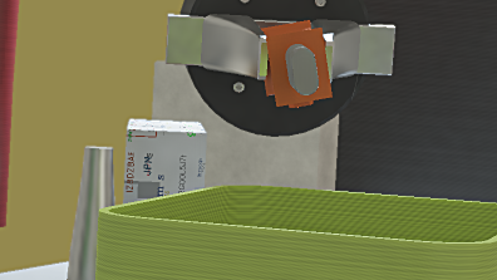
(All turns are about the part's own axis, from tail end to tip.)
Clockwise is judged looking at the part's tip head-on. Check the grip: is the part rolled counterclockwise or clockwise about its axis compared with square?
Counterclockwise
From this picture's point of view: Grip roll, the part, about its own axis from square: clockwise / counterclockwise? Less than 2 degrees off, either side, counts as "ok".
Counterclockwise
